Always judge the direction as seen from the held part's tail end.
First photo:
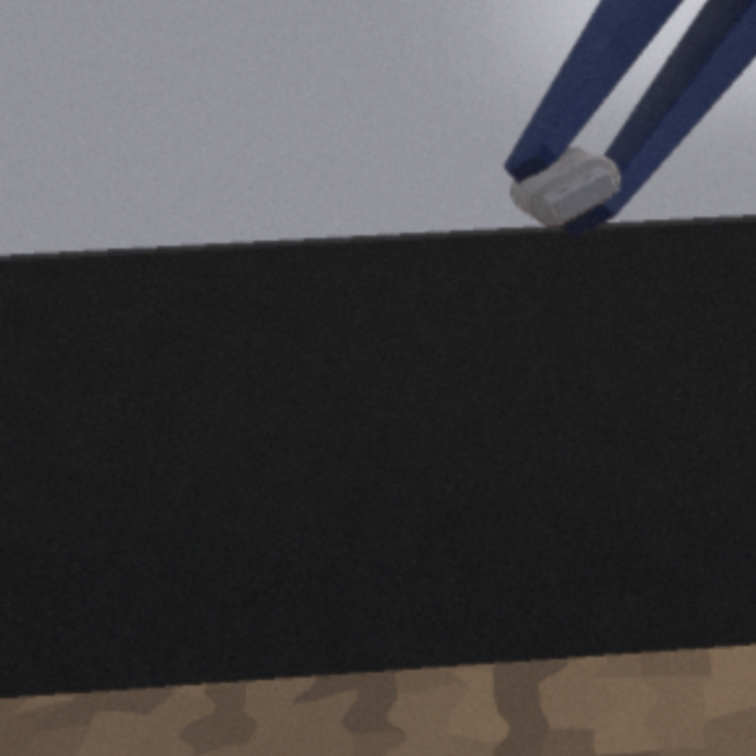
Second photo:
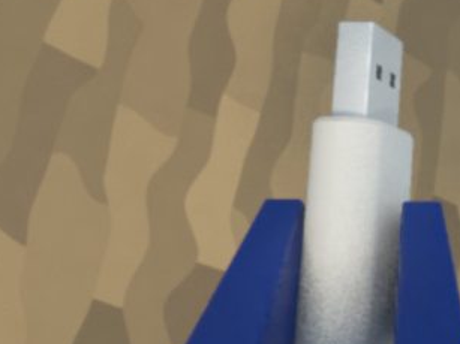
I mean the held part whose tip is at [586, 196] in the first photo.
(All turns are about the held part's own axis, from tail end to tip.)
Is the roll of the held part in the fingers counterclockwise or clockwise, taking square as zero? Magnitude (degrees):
16° counterclockwise
